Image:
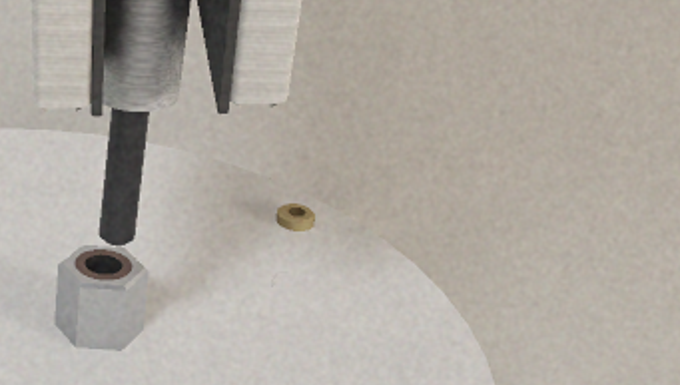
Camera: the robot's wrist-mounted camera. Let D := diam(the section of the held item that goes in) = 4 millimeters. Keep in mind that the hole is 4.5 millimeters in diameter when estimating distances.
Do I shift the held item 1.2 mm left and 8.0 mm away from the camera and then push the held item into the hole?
Yes. It's already straight, so go ahead.
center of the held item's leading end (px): [116, 239]
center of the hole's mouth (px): [103, 264]
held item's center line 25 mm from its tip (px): [139, 29]
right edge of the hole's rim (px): [122, 266]
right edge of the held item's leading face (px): [128, 240]
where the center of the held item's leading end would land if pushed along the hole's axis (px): [111, 303]
